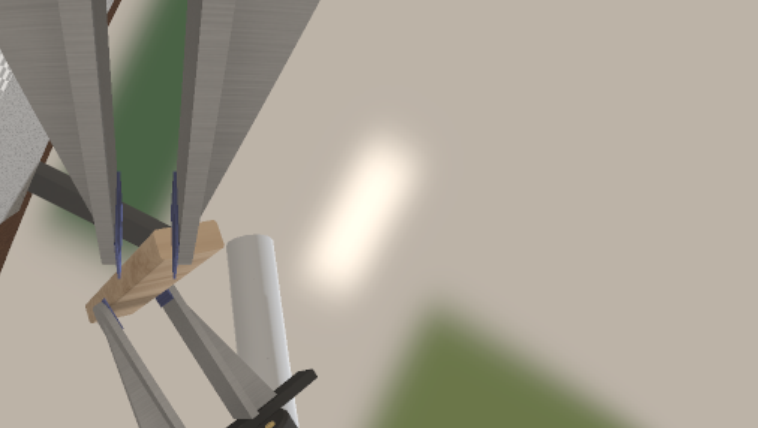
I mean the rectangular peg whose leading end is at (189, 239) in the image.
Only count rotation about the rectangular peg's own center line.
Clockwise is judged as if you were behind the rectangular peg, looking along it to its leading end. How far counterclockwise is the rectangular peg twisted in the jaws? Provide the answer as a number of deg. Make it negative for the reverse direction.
16.8
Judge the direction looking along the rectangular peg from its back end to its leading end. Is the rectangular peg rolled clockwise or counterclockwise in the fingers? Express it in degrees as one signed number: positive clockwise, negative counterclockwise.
-16.8
